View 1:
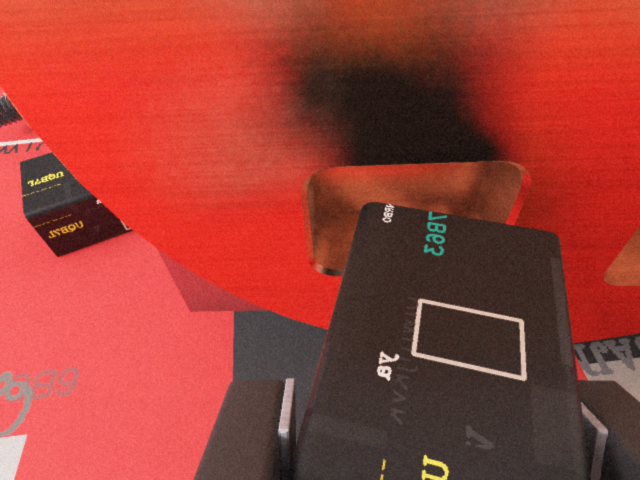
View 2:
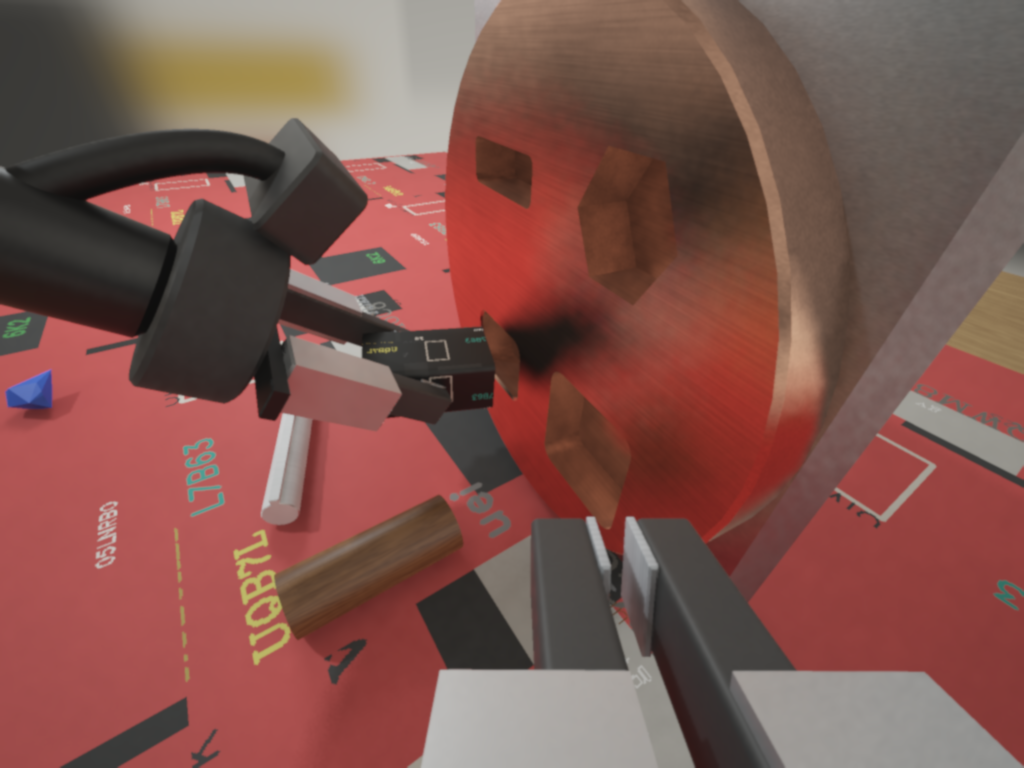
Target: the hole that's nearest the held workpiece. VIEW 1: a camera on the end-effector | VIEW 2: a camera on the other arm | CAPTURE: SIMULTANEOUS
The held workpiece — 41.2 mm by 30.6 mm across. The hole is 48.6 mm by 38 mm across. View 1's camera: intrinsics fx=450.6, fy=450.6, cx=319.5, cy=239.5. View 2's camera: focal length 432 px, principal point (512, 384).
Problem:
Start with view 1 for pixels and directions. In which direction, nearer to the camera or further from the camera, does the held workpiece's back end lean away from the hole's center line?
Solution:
Nearer
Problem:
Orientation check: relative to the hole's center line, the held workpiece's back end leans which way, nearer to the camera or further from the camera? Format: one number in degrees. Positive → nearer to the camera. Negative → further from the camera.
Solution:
5.5
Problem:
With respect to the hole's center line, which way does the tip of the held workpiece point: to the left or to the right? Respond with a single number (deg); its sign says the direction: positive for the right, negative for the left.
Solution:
13.0
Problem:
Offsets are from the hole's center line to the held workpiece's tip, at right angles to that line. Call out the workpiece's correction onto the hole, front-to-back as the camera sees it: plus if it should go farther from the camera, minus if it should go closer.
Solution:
-2.1 mm
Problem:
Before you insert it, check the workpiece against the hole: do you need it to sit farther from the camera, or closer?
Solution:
Closer
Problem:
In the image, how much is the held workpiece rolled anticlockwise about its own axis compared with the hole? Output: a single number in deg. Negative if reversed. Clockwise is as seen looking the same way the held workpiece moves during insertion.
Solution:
-2.3
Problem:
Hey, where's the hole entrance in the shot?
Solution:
(408, 227)
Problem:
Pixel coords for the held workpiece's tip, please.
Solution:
(444, 262)
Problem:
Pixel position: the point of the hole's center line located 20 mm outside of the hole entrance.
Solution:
(419, 296)
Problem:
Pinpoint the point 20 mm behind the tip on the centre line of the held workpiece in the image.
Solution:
(438, 337)
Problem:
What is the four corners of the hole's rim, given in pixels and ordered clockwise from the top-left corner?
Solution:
(304, 172), (533, 164), (490, 270), (314, 274)
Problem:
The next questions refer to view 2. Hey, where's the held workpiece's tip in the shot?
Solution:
(487, 365)
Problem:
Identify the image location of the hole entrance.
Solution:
(498, 354)
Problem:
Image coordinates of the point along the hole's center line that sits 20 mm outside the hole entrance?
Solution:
(466, 362)
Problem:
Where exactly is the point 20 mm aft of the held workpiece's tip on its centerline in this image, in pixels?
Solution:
(451, 368)
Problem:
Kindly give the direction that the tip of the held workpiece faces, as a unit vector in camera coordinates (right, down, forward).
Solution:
[0.97, -0.09, 0.23]
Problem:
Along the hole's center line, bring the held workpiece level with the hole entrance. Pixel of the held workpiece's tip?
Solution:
(503, 361)
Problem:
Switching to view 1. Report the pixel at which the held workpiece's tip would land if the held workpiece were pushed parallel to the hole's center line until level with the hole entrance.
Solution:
(437, 227)
